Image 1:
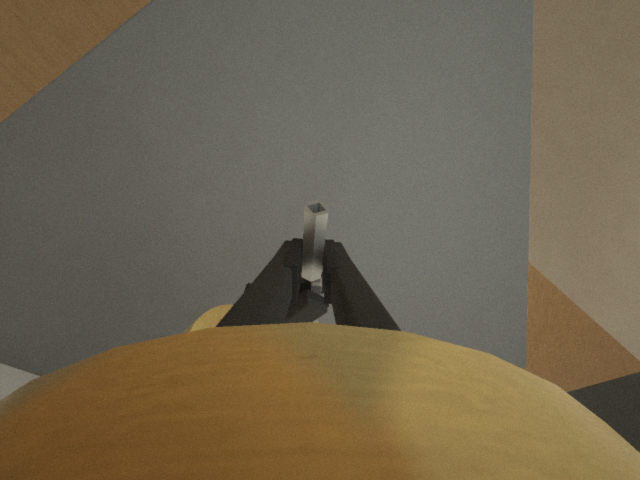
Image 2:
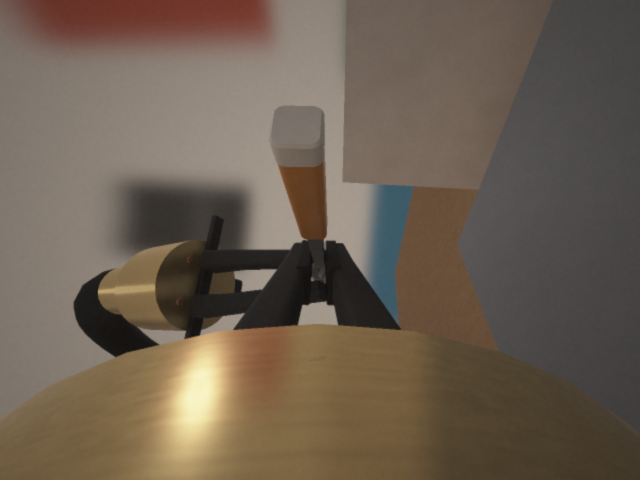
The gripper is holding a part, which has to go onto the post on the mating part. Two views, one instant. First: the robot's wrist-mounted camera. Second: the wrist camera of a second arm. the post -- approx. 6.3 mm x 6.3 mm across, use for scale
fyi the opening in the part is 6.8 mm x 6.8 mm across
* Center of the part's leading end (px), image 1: (311, 273)
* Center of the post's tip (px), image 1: (316, 280)
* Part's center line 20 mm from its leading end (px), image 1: (313, 248)
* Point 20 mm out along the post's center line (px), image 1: (319, 256)
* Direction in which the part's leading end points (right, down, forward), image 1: [-0.09, 0.75, 0.65]
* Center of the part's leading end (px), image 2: (318, 270)
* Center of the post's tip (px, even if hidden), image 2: (319, 261)
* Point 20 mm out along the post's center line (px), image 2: (321, 269)
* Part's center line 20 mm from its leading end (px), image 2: (320, 276)
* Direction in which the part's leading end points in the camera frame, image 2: [-0.02, -0.34, -0.94]
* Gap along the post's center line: 6.6 mm
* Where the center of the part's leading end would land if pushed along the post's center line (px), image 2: (318, 267)
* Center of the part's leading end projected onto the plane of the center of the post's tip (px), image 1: (310, 280)
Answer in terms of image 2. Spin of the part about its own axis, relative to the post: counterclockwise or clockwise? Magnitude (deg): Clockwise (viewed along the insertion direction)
29° counterclockwise
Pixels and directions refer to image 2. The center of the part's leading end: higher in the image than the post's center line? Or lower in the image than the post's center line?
Lower
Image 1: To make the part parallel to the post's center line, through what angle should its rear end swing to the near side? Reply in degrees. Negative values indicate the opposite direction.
0
